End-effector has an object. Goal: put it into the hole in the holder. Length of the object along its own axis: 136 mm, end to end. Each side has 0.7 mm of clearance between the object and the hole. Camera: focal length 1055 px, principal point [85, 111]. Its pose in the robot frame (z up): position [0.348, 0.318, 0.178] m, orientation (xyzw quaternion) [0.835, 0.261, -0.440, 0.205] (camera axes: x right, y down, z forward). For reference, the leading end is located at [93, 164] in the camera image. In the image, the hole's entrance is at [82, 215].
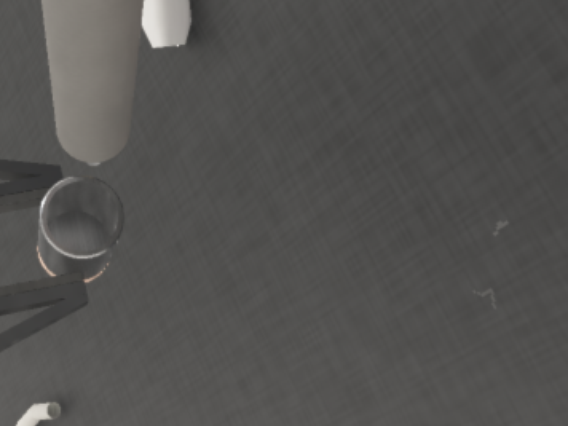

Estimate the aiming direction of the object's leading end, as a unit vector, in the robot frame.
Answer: [-0.40, -0.78, -0.47]
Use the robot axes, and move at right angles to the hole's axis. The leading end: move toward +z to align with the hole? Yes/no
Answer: yes
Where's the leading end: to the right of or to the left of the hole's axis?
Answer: right
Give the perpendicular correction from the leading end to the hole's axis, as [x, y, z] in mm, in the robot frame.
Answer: [6.8, -5.9, 4.5]
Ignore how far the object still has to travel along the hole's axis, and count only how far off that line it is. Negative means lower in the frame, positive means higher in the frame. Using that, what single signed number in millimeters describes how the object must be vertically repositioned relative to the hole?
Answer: -9.8 mm
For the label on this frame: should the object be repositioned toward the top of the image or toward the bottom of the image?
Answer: Bottom
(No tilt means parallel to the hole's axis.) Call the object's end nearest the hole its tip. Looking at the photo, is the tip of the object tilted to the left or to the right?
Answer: To the right.
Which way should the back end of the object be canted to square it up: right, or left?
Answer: It should be canted right.
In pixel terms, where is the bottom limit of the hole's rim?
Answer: [82, 251]
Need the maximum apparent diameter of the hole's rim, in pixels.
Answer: 72
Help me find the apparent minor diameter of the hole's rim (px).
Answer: 70
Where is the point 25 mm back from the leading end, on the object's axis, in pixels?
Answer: [93, 129]
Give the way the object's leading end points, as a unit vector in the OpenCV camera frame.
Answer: [0.01, 0.31, 0.95]
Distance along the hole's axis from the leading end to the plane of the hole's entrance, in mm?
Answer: Can't tell exactly from nearly end-on: roughly 0 to 11 mm. A side view would settle it.
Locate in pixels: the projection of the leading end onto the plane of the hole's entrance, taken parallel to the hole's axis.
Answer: [91, 171]
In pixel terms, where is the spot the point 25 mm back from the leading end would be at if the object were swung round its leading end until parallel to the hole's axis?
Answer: [102, 128]
